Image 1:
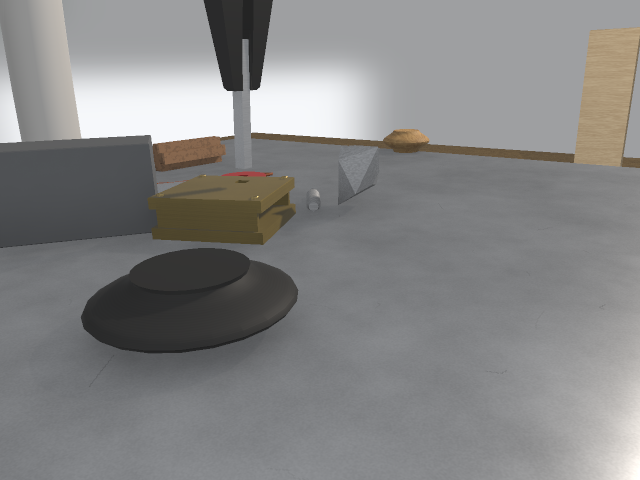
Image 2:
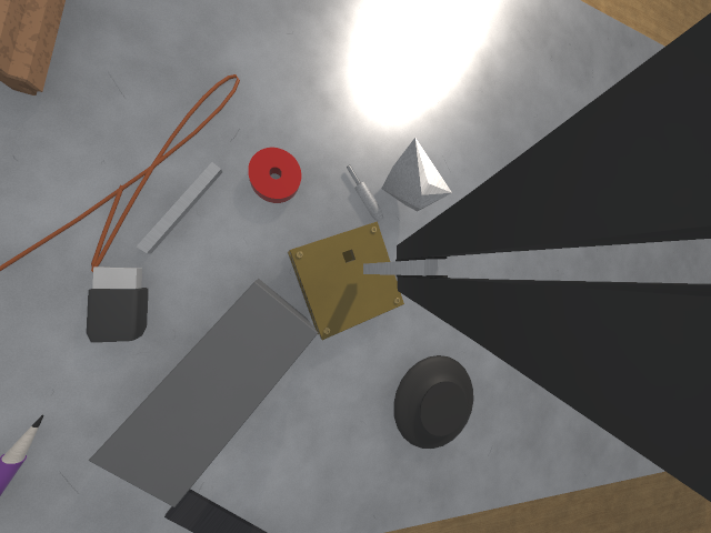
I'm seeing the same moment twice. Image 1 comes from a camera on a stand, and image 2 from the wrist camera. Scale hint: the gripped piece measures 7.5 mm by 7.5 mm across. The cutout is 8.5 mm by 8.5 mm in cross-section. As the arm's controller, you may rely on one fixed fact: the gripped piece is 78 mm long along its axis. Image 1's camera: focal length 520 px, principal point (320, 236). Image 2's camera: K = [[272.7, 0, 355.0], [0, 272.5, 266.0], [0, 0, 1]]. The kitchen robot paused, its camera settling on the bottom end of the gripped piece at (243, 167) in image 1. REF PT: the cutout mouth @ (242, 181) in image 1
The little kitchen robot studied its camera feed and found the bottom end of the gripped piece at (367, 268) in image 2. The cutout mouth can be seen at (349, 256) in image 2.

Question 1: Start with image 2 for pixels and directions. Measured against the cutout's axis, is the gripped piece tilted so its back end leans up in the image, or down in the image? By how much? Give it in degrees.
0°
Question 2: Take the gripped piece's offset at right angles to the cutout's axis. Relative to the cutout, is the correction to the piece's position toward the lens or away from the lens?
Toward the lens
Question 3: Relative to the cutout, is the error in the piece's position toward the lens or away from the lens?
Away from the lens
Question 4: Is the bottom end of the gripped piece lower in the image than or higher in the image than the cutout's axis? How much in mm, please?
10.6 mm lower
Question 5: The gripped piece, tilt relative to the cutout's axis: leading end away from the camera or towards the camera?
towards
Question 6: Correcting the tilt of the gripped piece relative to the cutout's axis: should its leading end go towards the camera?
no
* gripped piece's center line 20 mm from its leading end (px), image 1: (242, 136)
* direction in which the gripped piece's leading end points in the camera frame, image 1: [-0.01, 0.95, 0.32]
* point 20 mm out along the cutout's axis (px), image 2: (357, 254)
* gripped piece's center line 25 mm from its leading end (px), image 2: (382, 268)
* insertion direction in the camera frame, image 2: [-0.30, 0.01, 0.95]
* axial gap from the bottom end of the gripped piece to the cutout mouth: 11.9 mm
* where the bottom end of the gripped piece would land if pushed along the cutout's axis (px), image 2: (362, 268)
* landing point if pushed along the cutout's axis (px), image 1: (245, 185)
